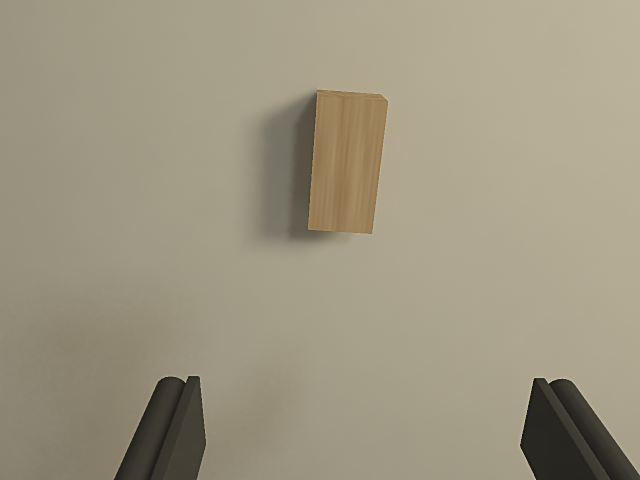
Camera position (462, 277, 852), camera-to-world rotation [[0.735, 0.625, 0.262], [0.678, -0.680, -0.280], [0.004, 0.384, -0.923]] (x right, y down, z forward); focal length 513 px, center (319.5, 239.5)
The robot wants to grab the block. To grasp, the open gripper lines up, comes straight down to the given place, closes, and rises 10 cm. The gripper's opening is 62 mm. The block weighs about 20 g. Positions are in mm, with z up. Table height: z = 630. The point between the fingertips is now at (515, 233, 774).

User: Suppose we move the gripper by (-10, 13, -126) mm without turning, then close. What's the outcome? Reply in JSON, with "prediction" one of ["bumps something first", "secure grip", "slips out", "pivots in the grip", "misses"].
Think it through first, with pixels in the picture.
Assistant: Open fingertips: (267, 165) and (419, 167)
Their height above the table: 18 mm
Way in: clear.
The fingers overlap it by 5 mm from their tips.
Width at the pads: 27 mm
Once gripped, the pads press on it head-on.
Weight: about 20 g
Center of mass: (344, 161), 0 mm horizontally from the middle of where it's gripped
The pads can hold that.
Answer: {"prediction": "secure grip"}
